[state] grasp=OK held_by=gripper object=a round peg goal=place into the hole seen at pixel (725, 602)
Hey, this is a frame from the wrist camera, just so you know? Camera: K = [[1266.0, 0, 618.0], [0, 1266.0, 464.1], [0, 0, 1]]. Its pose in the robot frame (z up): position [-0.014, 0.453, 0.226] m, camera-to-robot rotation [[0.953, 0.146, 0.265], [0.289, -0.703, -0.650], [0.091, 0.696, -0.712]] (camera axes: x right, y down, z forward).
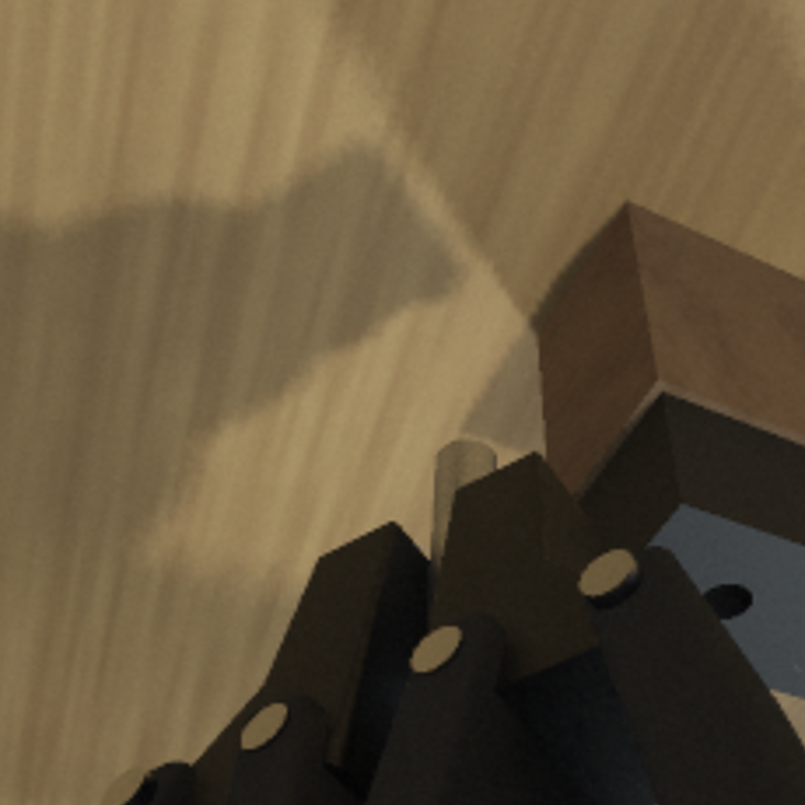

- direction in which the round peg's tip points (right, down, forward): [-0.07, -0.68, 0.73]
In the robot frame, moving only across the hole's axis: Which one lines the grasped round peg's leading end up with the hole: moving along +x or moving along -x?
+x
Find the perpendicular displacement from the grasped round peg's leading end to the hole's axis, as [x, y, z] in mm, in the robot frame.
[38.9, -22.0, 0.0]
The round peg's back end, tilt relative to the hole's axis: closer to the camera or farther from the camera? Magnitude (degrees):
closer, 1°
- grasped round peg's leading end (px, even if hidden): [466, 459]
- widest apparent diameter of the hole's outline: 56 px
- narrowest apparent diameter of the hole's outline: 35 px
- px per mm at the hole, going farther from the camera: 4.9
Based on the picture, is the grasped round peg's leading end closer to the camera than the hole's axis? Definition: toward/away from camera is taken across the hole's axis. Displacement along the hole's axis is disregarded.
yes
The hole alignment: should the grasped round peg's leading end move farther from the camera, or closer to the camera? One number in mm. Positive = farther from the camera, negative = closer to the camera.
+34.5
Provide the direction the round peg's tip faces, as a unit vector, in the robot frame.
[0.03, -0.01, -1.00]
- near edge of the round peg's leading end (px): [462, 439]
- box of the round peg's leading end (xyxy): [439, 439, 493, 479]
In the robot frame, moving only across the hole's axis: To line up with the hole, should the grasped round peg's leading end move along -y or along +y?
-y
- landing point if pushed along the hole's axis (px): [466, 434]
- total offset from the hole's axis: 44.7 mm
